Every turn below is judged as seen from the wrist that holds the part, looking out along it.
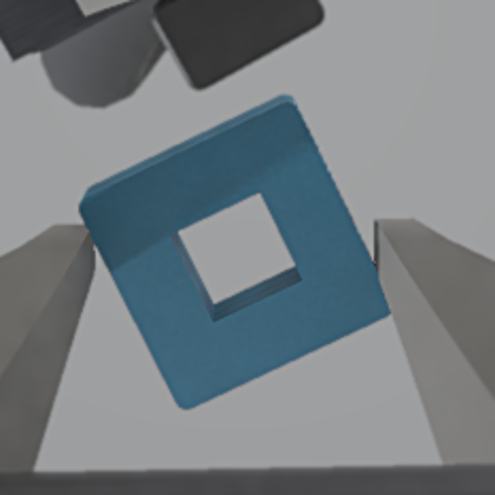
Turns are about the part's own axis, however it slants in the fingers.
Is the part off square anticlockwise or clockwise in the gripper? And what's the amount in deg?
25 degrees anticlockwise
